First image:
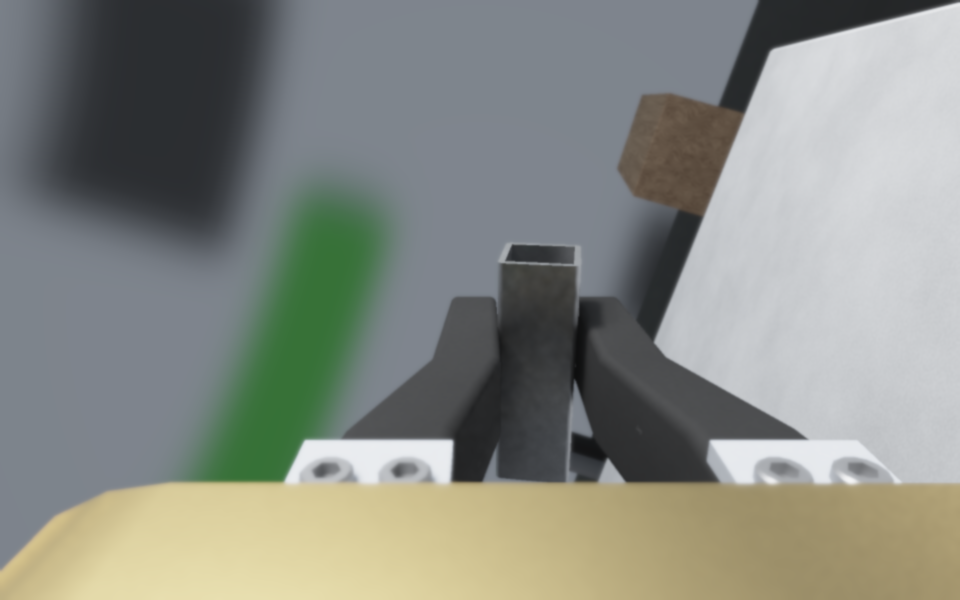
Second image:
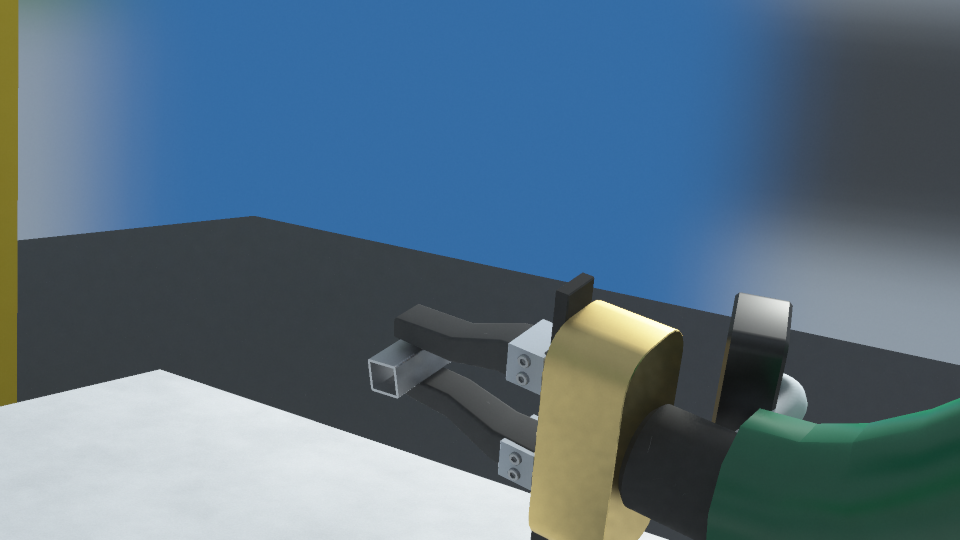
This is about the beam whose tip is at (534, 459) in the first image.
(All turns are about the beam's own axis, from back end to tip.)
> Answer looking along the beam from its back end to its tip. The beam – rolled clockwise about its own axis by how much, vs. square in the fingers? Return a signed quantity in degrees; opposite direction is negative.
9

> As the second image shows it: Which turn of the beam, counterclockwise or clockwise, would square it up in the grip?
clockwise

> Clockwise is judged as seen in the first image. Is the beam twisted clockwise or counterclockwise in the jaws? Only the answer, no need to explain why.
clockwise
